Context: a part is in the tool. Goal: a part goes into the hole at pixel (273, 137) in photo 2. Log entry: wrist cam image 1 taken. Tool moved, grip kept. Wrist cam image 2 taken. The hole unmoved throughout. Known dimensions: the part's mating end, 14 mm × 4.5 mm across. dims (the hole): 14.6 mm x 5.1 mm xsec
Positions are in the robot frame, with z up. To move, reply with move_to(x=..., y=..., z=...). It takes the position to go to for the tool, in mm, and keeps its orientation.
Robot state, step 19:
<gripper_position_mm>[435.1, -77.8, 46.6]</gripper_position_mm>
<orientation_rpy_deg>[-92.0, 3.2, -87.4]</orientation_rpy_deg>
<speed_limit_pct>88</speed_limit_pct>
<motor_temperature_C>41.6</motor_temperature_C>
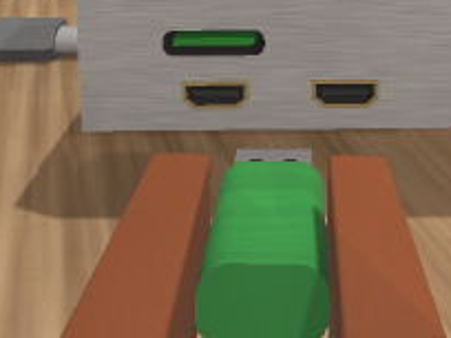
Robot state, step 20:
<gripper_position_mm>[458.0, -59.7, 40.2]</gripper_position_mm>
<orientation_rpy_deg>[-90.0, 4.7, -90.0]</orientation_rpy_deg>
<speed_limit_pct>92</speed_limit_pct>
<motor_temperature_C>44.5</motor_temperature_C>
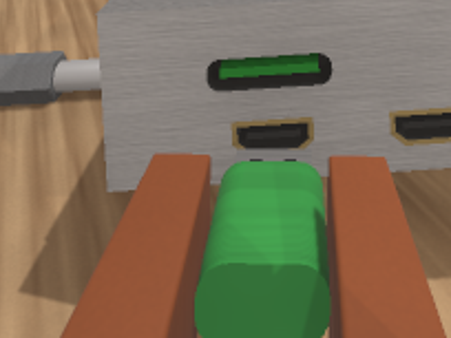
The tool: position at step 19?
[435.1, -77.8, 46.6]

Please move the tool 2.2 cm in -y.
move_to(x=458.0, y=-81.7, z=40.2)

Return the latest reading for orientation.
[-90.0, 4.7, -90.0]
